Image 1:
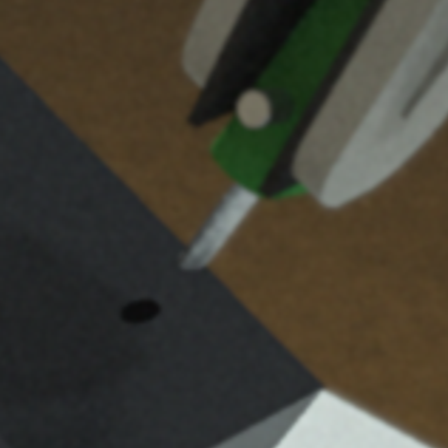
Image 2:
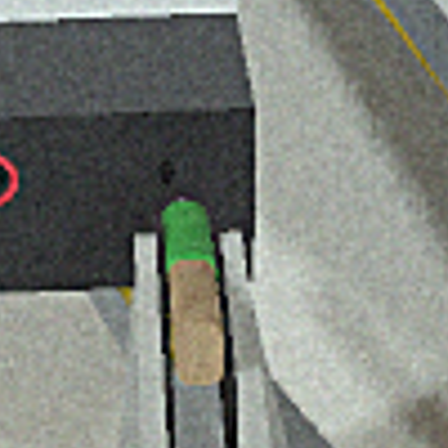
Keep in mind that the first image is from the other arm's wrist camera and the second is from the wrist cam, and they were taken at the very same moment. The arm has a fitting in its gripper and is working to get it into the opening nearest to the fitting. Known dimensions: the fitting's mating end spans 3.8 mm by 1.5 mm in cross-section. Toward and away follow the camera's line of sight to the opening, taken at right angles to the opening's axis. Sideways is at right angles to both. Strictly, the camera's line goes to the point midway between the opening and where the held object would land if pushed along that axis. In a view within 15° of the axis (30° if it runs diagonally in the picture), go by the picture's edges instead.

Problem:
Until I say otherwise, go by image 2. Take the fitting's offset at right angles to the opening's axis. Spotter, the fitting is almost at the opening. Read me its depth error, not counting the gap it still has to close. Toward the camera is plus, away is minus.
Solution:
-1.3 mm
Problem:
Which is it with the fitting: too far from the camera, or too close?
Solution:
Too far from the camera, 1.3 mm.
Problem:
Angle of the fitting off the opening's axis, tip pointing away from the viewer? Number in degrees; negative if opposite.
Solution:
9
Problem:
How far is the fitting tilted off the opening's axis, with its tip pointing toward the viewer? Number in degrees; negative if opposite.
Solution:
-9
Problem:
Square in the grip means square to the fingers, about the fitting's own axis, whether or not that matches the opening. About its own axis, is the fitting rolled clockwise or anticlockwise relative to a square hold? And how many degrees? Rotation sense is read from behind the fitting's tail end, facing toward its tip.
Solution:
0°
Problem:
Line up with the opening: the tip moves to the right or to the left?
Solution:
Left
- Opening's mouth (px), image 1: [140, 311]
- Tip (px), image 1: [192, 261]
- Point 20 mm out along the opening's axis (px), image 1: [271, 109]
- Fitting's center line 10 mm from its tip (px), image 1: [274, 153]
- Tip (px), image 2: [182, 208]
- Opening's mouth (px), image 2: [166, 172]
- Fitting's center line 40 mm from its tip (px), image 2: [200, 355]
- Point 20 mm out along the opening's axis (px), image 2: [173, 254]
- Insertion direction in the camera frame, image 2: [-0.08, -0.54, 0.84]
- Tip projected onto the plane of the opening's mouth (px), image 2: [179, 179]
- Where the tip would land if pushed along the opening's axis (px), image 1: [145, 331]
